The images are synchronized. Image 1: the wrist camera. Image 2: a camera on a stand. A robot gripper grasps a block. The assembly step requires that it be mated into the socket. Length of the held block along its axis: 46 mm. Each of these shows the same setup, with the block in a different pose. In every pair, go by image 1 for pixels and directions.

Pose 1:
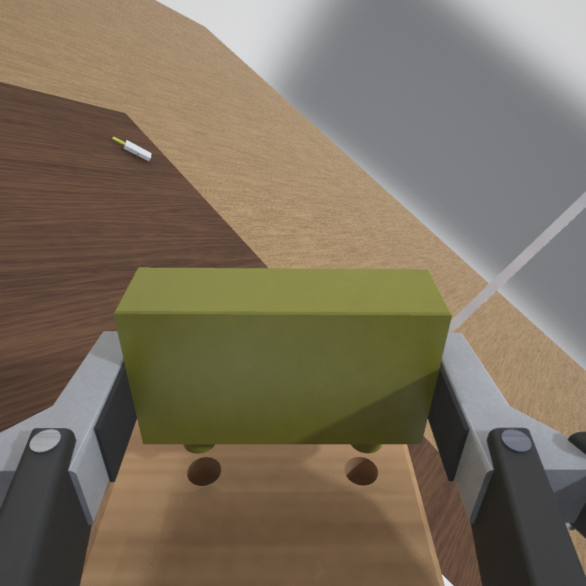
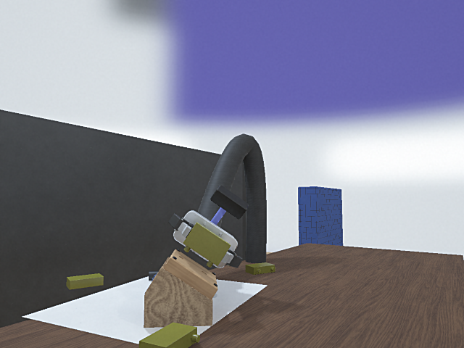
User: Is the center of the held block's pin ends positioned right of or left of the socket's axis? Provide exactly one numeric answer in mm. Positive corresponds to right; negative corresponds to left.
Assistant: 0.0
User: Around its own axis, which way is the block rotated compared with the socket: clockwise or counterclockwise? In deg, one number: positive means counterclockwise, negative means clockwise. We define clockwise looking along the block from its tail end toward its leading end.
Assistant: 0
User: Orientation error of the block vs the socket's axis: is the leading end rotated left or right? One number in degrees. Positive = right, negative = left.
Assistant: 0
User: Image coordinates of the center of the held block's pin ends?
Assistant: (283,441)
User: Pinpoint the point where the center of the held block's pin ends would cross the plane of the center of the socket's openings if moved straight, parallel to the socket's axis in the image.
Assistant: (282,470)
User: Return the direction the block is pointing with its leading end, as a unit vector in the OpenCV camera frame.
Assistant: [-0.01, 0.84, 0.54]

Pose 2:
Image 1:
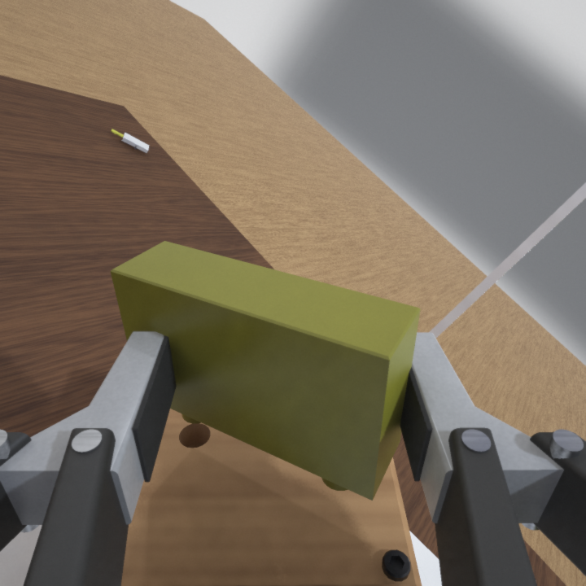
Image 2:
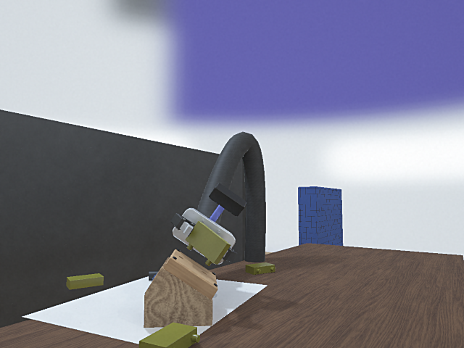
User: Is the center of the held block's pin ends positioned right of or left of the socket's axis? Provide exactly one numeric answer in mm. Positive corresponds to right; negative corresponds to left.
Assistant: -1.0
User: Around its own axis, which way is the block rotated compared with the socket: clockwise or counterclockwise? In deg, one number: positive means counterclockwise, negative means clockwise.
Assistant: -30
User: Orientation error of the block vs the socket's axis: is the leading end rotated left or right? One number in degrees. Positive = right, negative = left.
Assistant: 1
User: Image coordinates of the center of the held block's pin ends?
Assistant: (263,442)
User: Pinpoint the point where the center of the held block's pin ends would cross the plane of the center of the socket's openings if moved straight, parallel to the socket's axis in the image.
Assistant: (264,474)
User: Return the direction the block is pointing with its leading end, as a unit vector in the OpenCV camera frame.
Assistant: [0.01, 0.85, 0.52]

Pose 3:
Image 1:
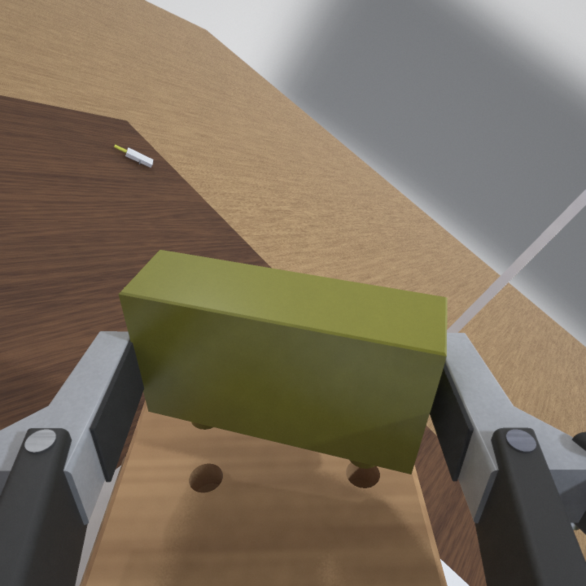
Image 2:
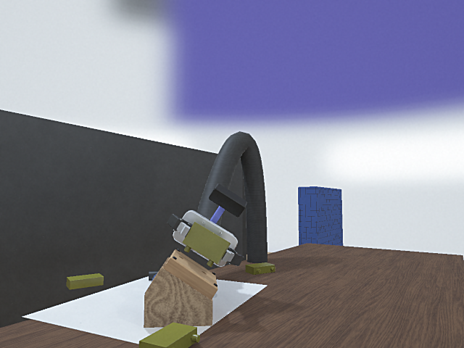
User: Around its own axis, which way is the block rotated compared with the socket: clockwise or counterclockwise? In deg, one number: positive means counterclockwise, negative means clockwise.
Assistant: -16
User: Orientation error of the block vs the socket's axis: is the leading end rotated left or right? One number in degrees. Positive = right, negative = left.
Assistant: -2
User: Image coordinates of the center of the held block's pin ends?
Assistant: (282,435)
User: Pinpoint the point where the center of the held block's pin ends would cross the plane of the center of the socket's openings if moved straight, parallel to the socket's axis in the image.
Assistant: (284,466)
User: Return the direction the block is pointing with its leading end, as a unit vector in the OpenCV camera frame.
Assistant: [-0.02, 0.80, 0.60]

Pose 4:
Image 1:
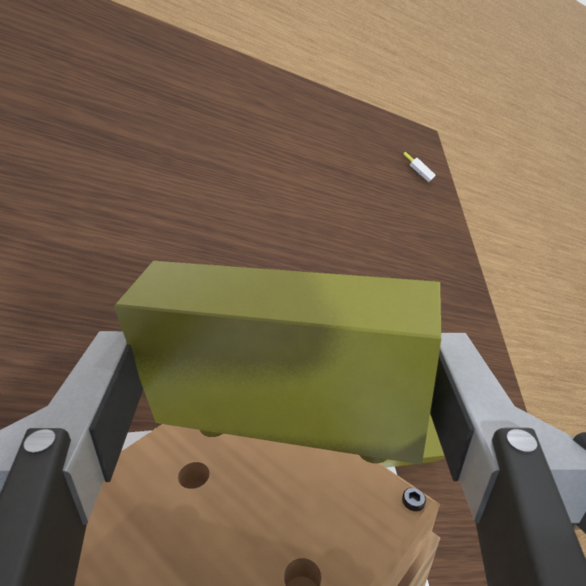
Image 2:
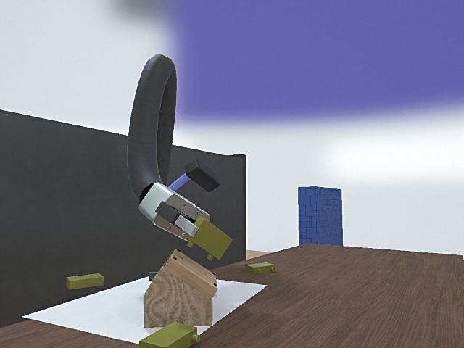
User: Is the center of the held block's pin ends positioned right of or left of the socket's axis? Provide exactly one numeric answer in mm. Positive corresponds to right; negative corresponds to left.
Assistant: 13.1
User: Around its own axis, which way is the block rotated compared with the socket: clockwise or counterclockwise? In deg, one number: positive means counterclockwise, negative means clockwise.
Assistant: 29
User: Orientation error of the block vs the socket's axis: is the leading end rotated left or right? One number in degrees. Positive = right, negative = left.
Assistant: 5
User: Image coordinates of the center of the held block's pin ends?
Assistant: (291,437)
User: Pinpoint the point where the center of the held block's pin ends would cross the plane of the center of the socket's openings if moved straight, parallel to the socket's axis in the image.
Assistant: (290,490)
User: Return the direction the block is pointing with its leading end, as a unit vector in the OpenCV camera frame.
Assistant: [0.07, 0.81, 0.58]

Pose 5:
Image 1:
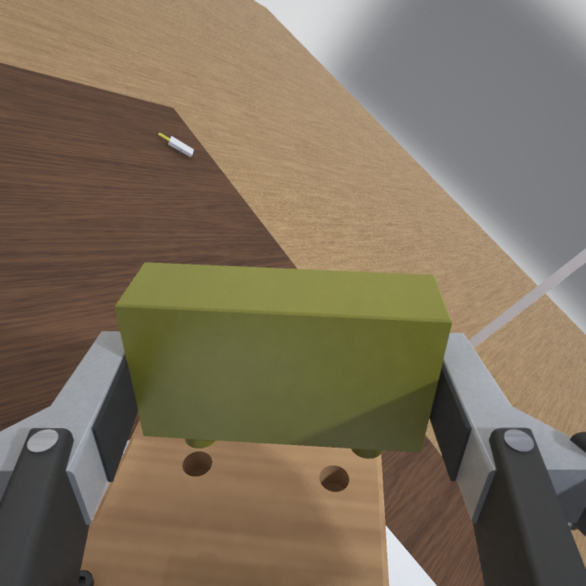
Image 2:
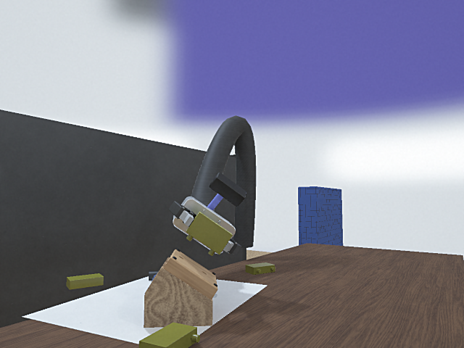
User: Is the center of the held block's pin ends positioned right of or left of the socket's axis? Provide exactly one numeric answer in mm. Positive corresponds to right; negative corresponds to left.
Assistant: 4.9
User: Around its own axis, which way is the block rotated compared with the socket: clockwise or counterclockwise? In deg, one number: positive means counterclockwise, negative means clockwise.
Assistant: 2
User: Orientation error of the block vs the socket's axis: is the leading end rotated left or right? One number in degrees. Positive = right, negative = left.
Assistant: 1
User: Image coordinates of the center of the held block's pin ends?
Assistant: (283,441)
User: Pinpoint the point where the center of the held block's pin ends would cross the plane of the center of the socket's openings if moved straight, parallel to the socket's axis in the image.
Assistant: (281,502)
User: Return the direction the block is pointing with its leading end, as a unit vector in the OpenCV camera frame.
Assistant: [-0.01, 0.84, 0.54]

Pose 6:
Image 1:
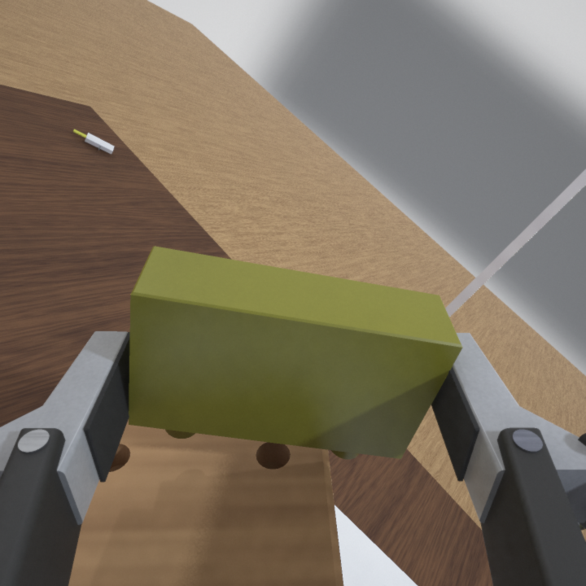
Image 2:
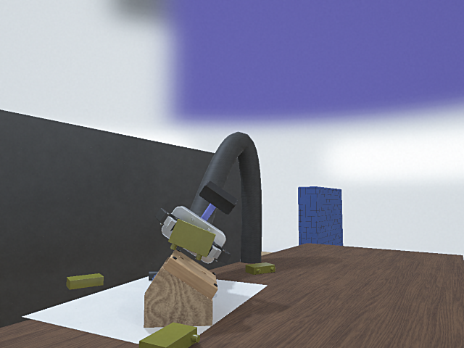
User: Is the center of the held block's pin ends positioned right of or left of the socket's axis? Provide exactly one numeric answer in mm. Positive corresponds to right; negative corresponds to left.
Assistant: 18.6
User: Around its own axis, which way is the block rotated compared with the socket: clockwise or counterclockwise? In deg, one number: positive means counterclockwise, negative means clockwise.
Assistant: -1
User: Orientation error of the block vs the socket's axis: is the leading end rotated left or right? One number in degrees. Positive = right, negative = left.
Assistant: -10
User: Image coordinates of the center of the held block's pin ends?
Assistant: (264,436)
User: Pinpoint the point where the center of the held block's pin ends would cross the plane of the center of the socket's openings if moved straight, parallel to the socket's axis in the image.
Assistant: (264,454)
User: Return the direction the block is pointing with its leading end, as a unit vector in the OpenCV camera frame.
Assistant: [-0.21, 0.80, 0.56]
